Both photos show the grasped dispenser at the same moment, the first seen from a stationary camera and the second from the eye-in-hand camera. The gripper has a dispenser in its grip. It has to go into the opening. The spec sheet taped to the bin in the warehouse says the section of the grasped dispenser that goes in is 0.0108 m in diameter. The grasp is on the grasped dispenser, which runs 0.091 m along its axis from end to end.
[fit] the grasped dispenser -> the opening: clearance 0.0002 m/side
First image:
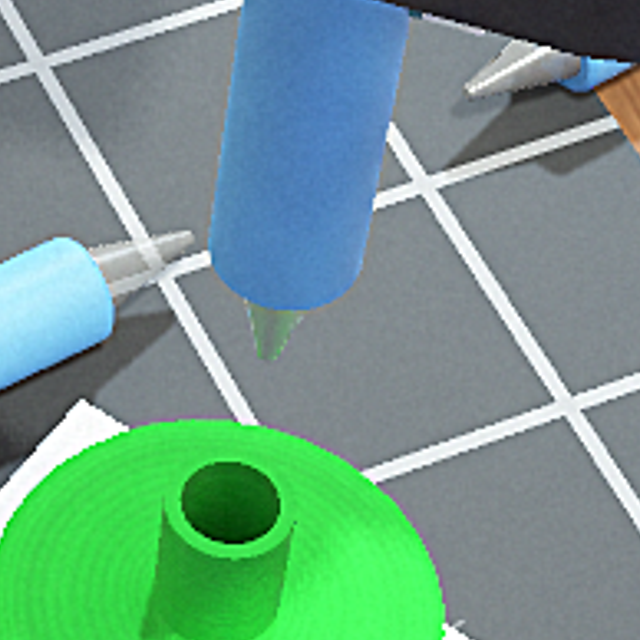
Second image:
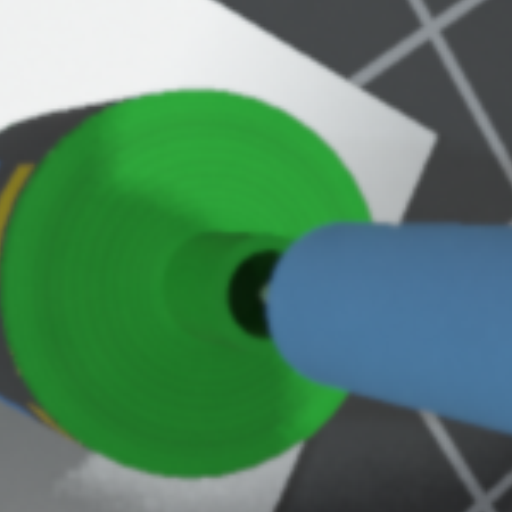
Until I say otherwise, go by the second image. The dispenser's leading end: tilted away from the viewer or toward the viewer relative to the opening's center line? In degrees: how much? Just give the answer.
0°
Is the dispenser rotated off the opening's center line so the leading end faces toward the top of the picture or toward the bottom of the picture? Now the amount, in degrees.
0°
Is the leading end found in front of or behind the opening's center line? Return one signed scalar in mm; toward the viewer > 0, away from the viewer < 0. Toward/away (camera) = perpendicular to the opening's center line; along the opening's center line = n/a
7.7
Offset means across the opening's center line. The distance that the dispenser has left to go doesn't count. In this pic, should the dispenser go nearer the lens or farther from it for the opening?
Farther
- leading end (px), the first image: (267, 353)
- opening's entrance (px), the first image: (230, 502)
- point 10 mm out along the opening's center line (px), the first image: (238, 452)
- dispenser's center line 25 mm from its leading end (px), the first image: (291, 212)
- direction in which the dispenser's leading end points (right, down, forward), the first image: [-0.01, 0.62, 0.79]
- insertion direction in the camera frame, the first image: [-0.01, 0.62, 0.79]
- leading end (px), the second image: (271, 294)
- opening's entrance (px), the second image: (270, 294)
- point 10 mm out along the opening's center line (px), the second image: (302, 300)
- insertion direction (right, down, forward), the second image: [-0.52, -0.07, 0.85]
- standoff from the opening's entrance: 18.7 mm
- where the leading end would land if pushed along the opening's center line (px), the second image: (211, 284)
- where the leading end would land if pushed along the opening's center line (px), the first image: (252, 450)
